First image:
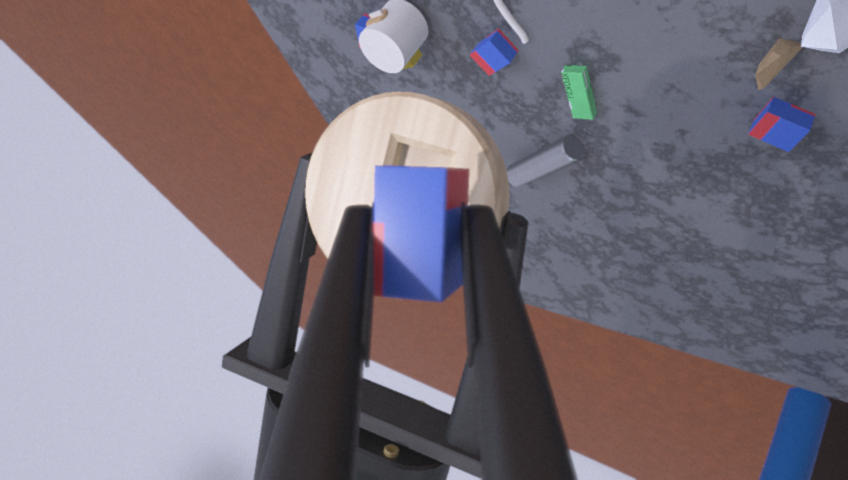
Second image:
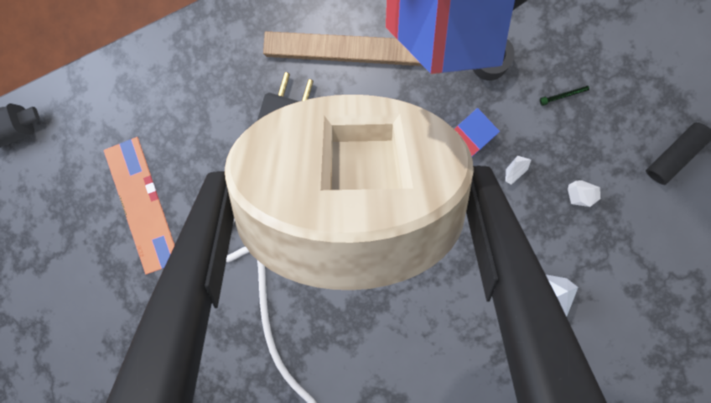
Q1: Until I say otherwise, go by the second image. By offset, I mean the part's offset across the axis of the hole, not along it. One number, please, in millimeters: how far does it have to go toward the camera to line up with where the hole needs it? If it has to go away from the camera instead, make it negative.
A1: +1.9 mm
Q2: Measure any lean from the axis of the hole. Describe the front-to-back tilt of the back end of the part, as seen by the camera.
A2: Leaning away from the camera
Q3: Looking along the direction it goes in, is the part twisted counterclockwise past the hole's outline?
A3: Yes.
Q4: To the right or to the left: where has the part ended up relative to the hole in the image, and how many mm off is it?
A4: To the right, 15.7 mm
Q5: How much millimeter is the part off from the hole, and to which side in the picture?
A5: 15.7 mm to the right
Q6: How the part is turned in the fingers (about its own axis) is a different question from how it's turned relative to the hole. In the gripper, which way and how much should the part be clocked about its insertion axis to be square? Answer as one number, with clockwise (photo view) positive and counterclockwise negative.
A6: -1.8°
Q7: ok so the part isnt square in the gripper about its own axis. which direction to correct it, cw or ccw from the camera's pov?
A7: ccw
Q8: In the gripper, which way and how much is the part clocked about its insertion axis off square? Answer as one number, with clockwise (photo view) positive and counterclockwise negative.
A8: 1.8°
